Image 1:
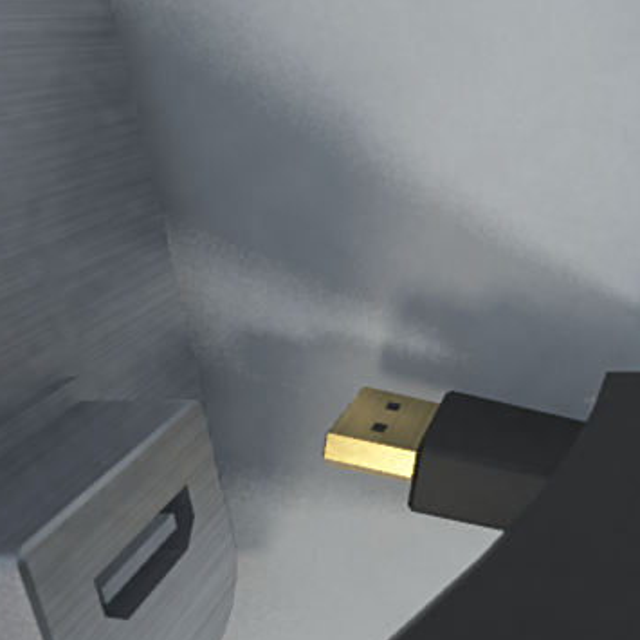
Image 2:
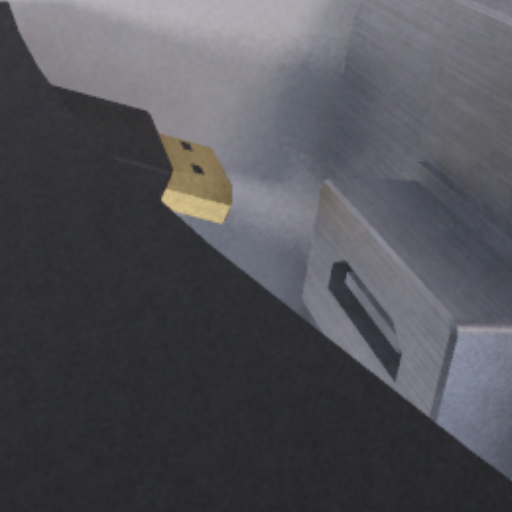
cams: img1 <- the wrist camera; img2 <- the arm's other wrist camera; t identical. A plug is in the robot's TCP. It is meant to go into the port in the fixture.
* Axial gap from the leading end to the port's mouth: 7.1 mm
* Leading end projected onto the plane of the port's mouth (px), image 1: (274, 427)
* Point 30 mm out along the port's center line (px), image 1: (530, 551)
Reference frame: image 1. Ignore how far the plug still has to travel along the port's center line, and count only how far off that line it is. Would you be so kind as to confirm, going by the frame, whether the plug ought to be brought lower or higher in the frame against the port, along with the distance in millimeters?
Lower, 11.4 mm
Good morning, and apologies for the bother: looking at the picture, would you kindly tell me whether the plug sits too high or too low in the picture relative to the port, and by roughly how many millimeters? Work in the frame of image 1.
Too high, by 11.4 mm
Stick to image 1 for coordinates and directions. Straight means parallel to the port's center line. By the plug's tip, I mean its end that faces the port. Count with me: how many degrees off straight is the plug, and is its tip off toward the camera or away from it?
8 degrees, toward the camera.
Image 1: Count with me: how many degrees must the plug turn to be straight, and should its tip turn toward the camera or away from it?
8 degrees, away from the camera.
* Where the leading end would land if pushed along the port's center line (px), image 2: (271, 181)
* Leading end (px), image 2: (216, 180)
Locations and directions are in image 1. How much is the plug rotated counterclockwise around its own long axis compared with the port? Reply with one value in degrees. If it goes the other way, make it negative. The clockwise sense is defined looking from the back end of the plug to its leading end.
-3
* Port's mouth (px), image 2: (363, 310)
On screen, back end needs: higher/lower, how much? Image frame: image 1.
Higher, 13°
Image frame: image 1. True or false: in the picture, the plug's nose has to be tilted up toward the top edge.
False
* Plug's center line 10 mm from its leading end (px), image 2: (143, 160)
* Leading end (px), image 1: (342, 427)
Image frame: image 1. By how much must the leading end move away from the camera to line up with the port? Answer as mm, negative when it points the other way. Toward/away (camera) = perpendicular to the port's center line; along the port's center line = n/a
-23.5
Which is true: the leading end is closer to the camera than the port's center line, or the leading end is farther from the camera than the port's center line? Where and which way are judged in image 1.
Farther
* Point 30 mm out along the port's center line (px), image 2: (62, 305)
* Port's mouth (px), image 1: (152, 555)
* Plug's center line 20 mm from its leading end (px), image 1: (529, 469)
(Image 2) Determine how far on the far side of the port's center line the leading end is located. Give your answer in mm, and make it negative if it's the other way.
21.9
